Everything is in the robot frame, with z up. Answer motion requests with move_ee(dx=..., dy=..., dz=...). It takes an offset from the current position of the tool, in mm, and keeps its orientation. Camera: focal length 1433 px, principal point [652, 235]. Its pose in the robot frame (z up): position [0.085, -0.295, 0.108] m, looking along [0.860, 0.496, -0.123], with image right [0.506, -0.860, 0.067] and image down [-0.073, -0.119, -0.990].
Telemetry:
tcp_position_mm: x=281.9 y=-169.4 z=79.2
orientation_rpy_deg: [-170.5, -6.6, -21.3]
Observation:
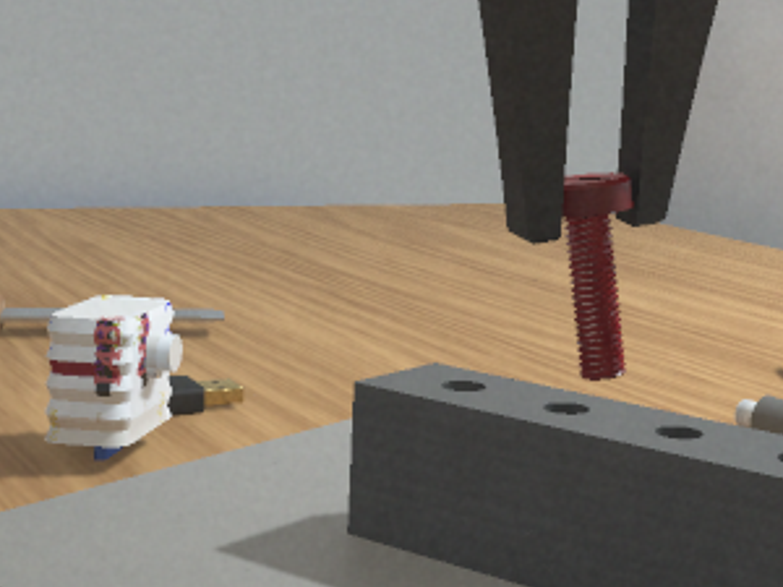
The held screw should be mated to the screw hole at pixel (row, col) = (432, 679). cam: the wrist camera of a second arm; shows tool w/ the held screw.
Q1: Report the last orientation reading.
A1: [-170.5, -6.6, -21.3]

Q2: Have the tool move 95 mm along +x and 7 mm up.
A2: move_ee(dx=95.0, dy=0.0, dz=7.0)
